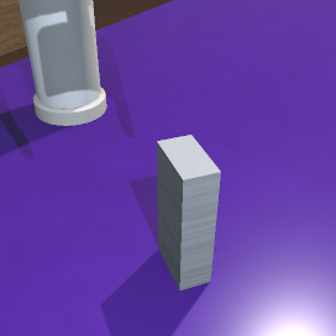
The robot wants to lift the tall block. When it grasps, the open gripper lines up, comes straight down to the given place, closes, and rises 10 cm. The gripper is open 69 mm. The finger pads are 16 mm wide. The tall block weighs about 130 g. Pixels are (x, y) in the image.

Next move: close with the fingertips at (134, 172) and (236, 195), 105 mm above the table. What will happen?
It slips out as the fingers close.
